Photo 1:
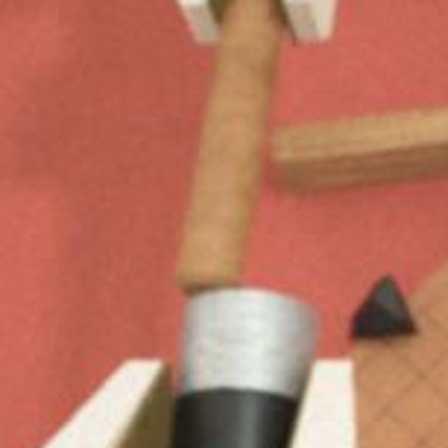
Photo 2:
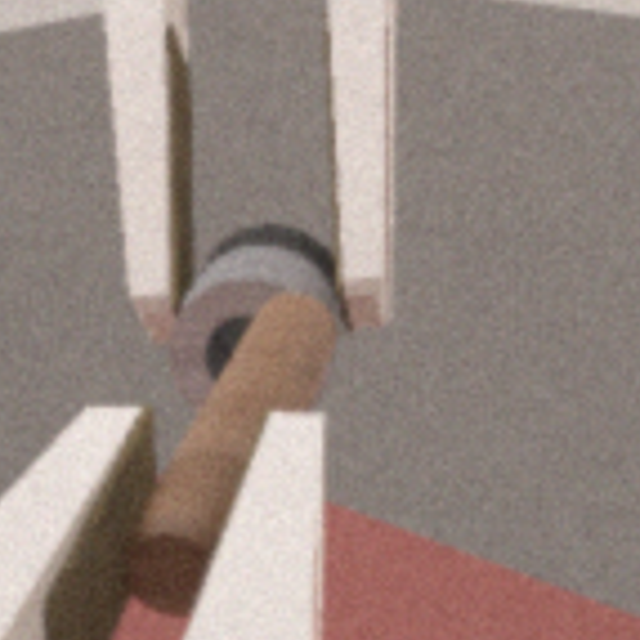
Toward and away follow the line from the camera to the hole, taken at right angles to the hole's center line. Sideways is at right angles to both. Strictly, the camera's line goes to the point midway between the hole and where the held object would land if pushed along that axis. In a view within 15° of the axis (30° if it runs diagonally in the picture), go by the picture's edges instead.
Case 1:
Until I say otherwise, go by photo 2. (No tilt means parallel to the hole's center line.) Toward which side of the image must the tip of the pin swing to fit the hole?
Left
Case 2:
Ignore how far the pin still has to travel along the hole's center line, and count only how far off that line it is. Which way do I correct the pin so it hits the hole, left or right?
left
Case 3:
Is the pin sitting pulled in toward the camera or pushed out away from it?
Pulled in toward the camera, 6 mm.
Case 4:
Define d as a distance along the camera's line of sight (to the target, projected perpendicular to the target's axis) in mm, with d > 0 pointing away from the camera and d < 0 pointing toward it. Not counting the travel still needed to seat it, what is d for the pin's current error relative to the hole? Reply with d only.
-6
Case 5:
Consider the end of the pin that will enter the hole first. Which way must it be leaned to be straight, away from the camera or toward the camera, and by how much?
Away from the camera, 1.9°
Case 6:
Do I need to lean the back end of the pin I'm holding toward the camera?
Yes.
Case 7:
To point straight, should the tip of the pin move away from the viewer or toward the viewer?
away
